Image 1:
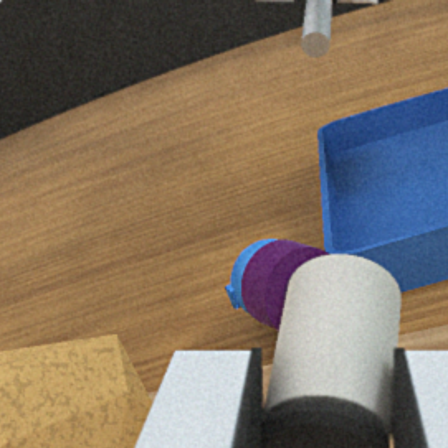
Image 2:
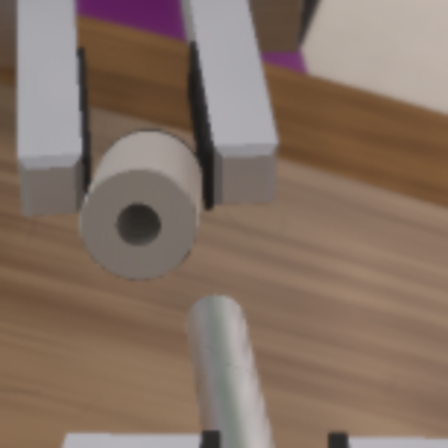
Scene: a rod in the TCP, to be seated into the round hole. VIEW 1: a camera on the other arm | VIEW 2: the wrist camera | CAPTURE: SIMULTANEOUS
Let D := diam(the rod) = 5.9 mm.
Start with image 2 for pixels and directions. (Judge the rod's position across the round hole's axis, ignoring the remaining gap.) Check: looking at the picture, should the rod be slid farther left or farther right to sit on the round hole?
Farther left
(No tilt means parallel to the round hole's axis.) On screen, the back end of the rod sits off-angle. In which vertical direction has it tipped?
Down
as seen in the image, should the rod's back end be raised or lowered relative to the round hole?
it should be raised.
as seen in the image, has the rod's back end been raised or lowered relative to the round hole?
it's been lowered.
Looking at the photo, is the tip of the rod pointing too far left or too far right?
It's pointing too far left.
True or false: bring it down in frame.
True
